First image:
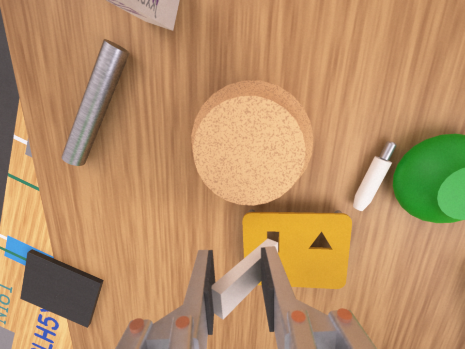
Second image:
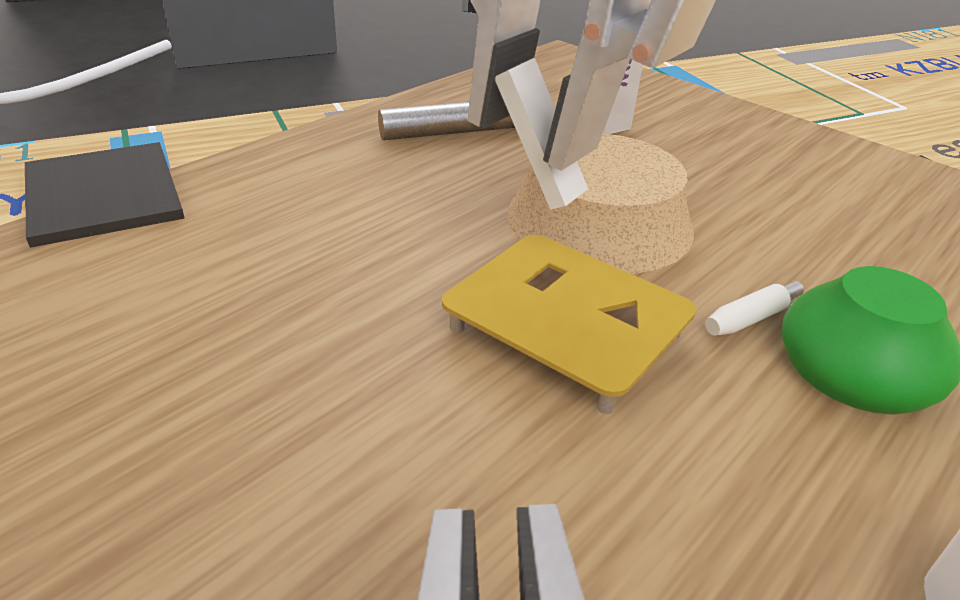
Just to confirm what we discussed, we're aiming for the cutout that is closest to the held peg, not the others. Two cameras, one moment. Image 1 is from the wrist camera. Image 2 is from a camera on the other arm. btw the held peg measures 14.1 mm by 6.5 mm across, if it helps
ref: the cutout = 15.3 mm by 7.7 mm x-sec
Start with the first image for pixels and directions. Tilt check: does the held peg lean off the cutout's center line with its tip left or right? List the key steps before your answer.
Tip at (272, 251)
30 mm back along its center line: (239, 282)
If it were straight, that would be at (274, 290)
The difference has a component of 35.5 px left
At about 2.16 px/mm, that's 35.5 / 2.16 = 16.4 mm
Its back end leans asin(16.4 / 30) = 33° that way, so its tip points right
=> right
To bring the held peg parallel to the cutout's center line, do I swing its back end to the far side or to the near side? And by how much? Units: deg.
near side, 1°
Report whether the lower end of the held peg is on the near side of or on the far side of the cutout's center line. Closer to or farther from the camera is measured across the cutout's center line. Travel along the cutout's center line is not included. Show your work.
The first image: tip at (272, 251), cutout at (273, 242)
The second image: tip at (569, 199), cutout at (545, 276)
Let g be the gap along the axis, d the offset away from the first image's camera, and s the offset to the right in the first image
s ≈ -0.3 mm
In the first image it looks 5.0 mm out along the axis: 0.54 g + 0.84 d = 5.0
In the second image it looks 26.2 mm out along the axis: 0.82 g - 0.51 d - 0.27 s = 26.2
Solving: g = 25.4 mm, d = -10.4 mm
=> near side
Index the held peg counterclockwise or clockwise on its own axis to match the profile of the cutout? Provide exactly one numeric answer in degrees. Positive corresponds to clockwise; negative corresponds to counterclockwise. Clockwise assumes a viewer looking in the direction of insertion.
0
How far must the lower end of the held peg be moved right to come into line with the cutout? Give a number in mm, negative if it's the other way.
0.3
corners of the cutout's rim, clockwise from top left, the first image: (267, 231), (279, 231), (278, 252), (267, 251)
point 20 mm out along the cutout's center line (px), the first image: (273, 260)
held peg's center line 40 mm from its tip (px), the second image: (521, 84)
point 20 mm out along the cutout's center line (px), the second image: (551, 226)
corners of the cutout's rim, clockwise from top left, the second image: (523, 281), (548, 262), (567, 270), (542, 290)
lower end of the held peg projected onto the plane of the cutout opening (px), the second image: (560, 262)
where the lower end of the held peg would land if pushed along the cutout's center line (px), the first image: (272, 228)
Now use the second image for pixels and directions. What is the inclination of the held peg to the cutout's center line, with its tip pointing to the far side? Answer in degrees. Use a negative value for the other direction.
-16
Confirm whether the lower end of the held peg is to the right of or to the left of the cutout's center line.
right
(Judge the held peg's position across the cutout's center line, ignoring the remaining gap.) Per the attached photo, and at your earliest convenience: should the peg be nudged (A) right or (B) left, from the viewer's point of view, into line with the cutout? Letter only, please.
B
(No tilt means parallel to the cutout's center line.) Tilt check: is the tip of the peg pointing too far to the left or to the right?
right
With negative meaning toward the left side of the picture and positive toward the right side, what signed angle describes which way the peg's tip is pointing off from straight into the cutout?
+29°
